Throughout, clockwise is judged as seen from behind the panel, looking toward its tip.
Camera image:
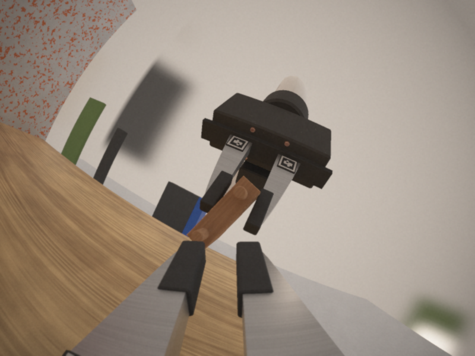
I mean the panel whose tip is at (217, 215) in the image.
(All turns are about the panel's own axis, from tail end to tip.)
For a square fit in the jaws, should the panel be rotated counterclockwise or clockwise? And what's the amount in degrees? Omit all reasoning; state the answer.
clockwise, 20°
